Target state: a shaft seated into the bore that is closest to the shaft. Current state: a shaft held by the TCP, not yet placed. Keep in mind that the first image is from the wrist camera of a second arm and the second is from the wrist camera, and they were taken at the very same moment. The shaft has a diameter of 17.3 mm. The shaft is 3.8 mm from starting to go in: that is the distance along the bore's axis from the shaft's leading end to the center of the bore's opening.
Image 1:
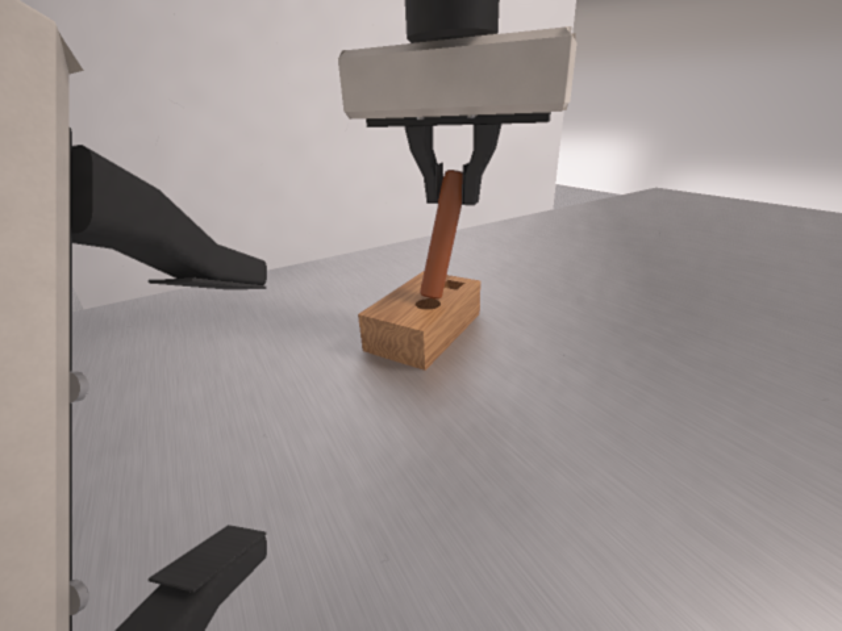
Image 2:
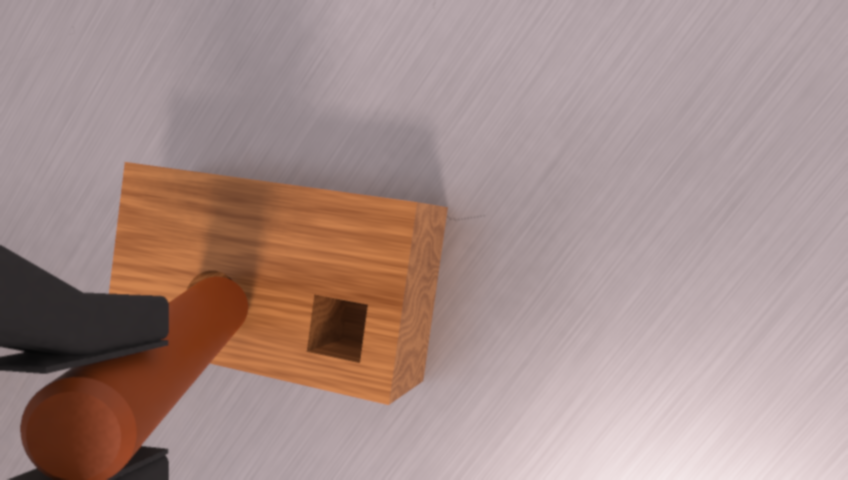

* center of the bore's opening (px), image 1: [428, 304]
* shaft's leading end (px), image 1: [430, 296]
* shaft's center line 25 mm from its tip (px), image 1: [437, 264]
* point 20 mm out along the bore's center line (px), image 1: [427, 279]
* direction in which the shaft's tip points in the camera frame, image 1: [-0.20, 0.96, 0.18]
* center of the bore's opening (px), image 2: [212, 303]
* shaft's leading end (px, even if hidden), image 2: [218, 305]
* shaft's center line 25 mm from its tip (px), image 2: [194, 327]
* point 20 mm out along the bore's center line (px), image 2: [167, 310]
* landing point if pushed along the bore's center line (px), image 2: [226, 304]
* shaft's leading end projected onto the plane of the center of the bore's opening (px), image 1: [430, 301]

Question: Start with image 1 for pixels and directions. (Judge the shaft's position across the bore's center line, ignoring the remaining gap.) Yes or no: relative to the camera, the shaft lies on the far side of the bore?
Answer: Yes

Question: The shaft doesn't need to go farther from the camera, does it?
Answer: No, it doesn't.

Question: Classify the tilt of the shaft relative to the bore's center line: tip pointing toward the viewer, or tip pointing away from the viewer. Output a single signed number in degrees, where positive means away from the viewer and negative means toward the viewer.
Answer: -17

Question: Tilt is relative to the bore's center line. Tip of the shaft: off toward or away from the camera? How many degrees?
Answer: Toward, 17°

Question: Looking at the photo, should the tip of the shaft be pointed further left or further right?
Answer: It should be pointed further right.

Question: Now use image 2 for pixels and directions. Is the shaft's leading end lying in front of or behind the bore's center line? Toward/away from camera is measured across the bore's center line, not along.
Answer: in front

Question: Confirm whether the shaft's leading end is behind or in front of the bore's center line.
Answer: in front
